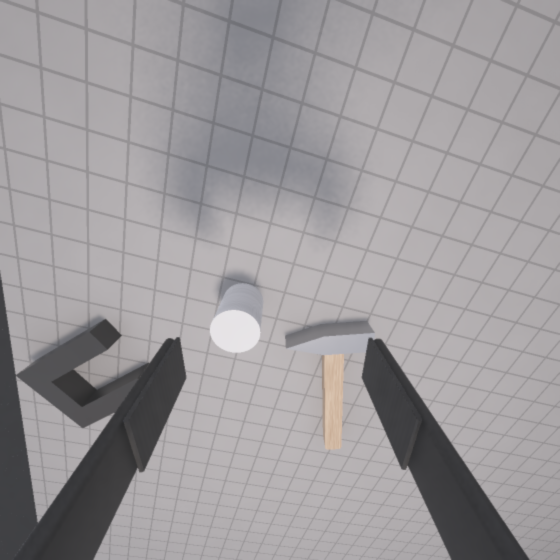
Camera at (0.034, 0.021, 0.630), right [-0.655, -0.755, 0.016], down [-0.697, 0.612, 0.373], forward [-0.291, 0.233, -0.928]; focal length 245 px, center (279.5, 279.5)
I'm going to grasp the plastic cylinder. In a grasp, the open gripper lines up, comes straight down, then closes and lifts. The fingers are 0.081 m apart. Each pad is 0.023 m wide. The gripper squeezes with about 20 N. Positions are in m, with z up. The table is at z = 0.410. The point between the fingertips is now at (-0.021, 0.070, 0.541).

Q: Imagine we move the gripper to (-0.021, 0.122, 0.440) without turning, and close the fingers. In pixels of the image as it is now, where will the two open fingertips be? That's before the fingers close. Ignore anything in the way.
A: (185, 312) and (277, 313)

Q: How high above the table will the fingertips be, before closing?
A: 0.030 m

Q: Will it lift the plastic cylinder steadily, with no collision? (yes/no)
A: yes
